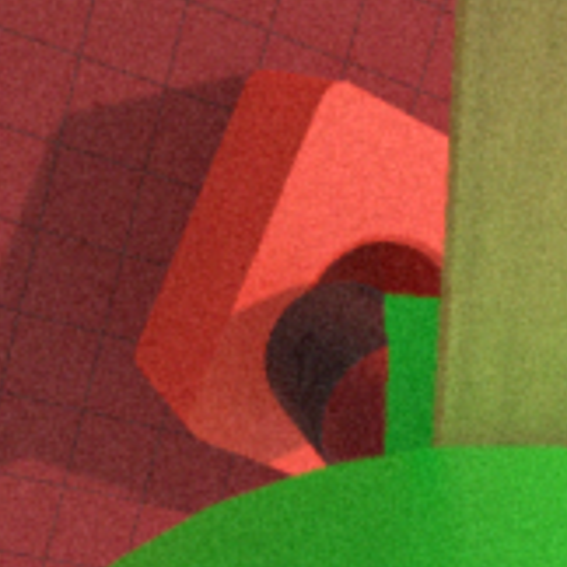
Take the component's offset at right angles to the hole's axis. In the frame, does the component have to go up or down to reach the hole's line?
It has to go up in the frame.
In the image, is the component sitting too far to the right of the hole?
No
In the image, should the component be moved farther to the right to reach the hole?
Yes
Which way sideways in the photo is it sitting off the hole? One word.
left
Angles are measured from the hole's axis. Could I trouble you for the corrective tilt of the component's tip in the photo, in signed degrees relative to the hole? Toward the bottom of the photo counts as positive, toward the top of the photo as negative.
+6°
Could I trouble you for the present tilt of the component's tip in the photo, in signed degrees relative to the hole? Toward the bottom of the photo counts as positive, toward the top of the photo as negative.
-6°
